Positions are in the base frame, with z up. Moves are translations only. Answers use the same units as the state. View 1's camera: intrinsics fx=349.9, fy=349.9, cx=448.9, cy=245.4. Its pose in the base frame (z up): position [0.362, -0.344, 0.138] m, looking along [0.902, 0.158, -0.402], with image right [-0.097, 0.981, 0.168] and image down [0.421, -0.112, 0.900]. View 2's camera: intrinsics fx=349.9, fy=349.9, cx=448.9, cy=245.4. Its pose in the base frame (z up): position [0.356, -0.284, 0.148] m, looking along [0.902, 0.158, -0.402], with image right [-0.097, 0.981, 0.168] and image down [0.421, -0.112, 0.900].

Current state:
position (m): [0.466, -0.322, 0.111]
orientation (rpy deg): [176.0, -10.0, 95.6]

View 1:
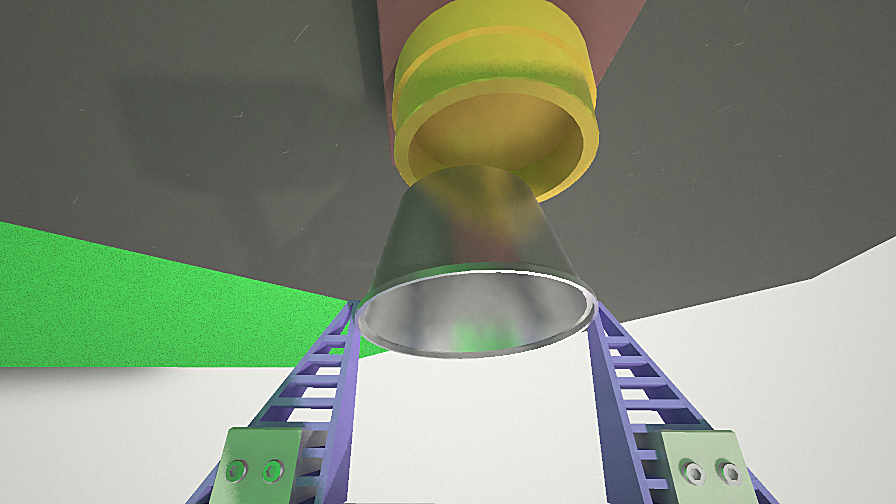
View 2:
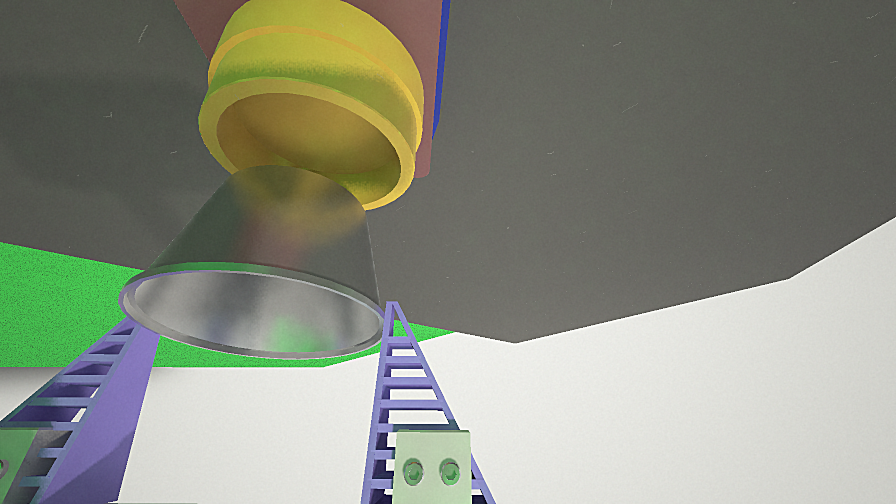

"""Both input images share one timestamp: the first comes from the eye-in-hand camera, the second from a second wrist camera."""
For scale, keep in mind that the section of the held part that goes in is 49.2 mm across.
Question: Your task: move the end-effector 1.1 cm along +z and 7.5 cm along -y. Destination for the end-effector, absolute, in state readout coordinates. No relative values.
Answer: [0.466, -0.397, 0.122]
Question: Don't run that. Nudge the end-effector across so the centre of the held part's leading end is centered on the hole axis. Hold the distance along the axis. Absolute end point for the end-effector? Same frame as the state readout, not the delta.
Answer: [0.452, -0.315, 0.112]
